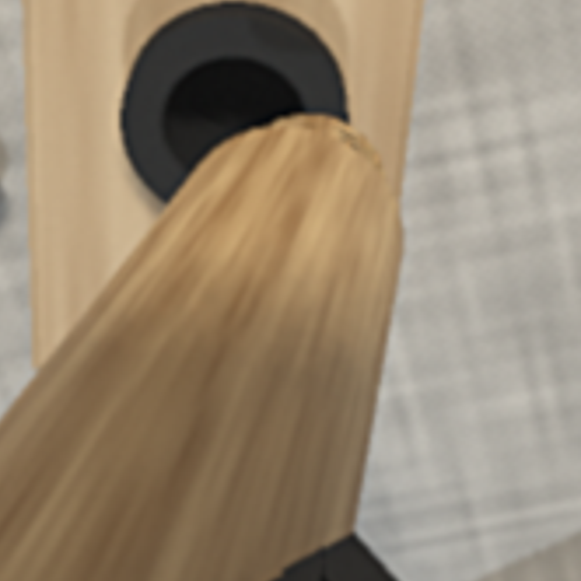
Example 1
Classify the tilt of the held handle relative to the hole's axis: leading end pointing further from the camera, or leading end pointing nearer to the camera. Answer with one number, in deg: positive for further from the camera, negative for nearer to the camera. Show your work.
If it were straight, the held handle would be seen about 28° from end-on
It's seen about 19° from end-on
Its back end leans 28 - 19 = 9° nearer to the camera, so its leading end points further from the camera
=> +9
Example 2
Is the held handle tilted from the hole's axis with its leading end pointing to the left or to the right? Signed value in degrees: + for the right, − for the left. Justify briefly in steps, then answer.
Leading end at (313, 182)
50 mm back along its center line: (212, 407)
If it were straight, that would be at (328, 523)
The difference has a component of 119.8 px to the left
At about 14.91 px/mm, that's 119.8 / 14.91 = 8.0 mm
Its back end leans asin(8.0 / 50) = 9° that way, so its leading end points to the right
=> +9
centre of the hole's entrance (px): (234, 125)
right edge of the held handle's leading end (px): (380, 187)
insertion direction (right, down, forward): [0.00, -0.39, 0.92]
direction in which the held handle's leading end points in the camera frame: [0.16, -0.22, 0.96]
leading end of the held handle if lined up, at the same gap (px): (228, 178)
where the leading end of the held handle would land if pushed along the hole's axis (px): (311, 129)
